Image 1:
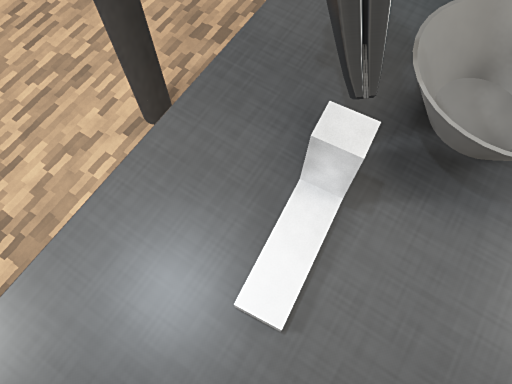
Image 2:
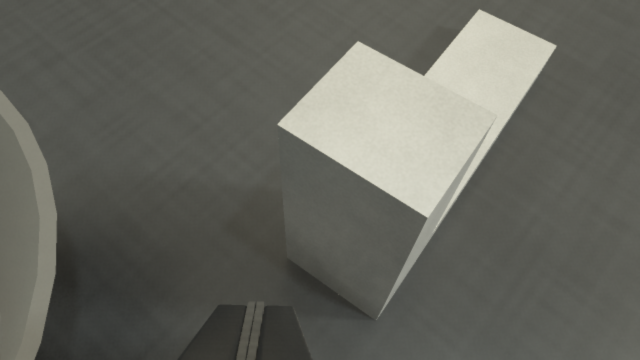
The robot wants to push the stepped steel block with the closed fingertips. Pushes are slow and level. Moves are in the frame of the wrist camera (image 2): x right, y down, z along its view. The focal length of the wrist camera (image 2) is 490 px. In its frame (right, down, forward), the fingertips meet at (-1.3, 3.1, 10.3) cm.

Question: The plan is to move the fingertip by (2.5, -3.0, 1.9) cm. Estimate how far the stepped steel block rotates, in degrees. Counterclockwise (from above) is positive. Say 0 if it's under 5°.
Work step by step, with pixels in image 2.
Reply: The push goes from (257, 327) to (368, 182).
In image 2, it goes mostly up.
The center of mass is at (407, 163). Projected to the push's height, it's at (425, 112).
The push's line passes through the center of mass.
Pushing up, through the center of mass, slides it with almost no turn.
Answer: 0

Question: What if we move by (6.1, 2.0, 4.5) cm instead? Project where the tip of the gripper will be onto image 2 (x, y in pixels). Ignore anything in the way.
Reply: (477, 347)

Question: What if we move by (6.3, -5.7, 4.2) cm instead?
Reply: (489, 91)
